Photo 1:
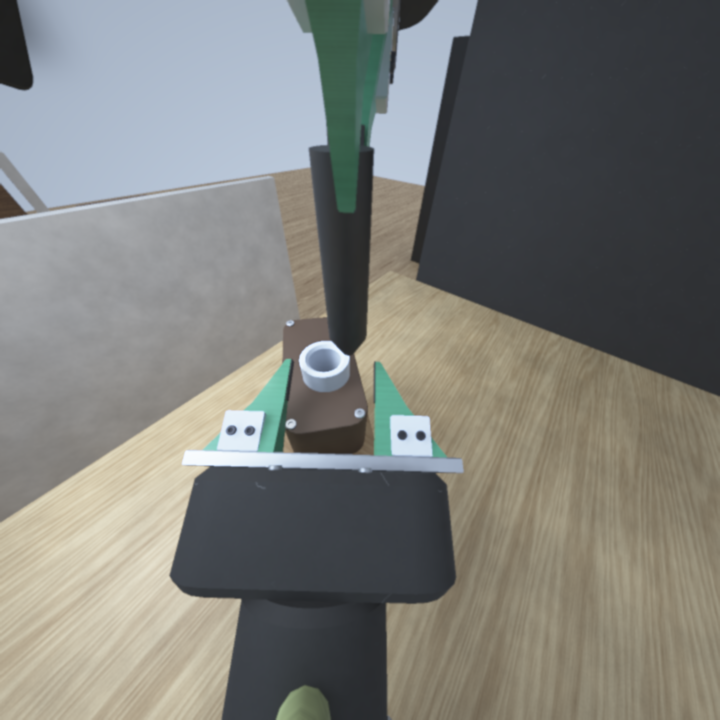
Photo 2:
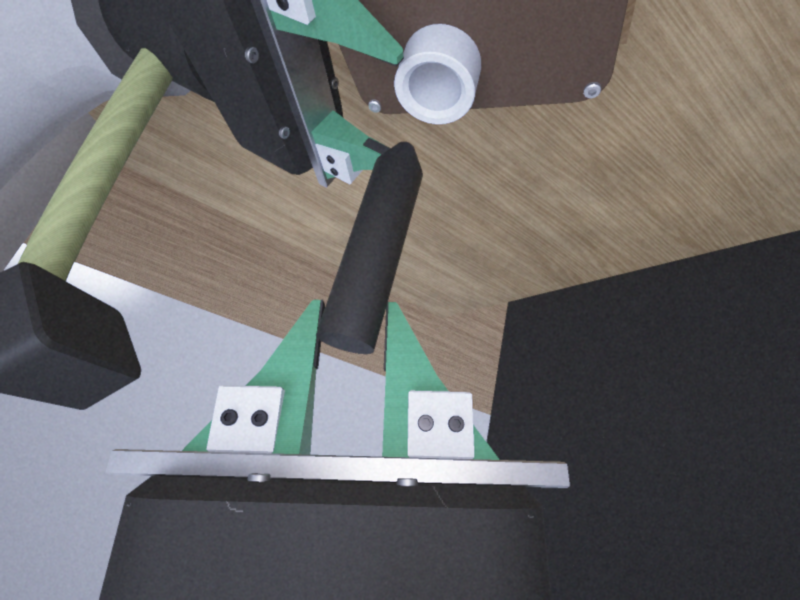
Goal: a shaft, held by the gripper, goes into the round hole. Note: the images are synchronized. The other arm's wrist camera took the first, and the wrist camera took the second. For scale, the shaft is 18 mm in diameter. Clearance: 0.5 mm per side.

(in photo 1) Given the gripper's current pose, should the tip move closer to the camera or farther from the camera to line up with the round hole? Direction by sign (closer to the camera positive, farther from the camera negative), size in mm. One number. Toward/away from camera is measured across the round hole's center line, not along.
-9.3
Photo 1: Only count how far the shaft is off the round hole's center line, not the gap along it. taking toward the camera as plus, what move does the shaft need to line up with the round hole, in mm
-9.3 mm
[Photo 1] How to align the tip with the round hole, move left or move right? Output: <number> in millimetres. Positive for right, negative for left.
-13.0
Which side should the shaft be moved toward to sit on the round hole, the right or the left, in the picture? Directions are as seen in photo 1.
left
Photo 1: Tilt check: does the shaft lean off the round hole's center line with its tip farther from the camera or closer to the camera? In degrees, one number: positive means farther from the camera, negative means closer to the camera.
0
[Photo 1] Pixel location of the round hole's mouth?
(324, 357)
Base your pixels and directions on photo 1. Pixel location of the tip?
(348, 350)
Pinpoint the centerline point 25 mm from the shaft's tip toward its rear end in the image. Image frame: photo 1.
(347, 309)
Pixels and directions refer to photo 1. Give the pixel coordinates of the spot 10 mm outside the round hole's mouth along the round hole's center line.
(323, 344)
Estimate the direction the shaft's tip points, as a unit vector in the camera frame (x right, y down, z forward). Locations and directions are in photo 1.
[-0.01, 0.68, 0.73]
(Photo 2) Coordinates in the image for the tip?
(405, 148)
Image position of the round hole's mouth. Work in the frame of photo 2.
(433, 92)
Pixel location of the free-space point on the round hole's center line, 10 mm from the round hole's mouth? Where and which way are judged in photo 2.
(427, 112)
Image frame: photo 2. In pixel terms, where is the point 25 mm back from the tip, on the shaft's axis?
(388, 202)
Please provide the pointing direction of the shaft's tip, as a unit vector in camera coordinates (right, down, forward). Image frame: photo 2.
[0.24, -0.89, 0.38]
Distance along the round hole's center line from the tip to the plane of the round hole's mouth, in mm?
13.8 mm
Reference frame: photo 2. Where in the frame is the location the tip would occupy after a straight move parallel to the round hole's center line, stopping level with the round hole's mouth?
(413, 121)
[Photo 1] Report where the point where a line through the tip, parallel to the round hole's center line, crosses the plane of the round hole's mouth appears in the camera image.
(348, 368)
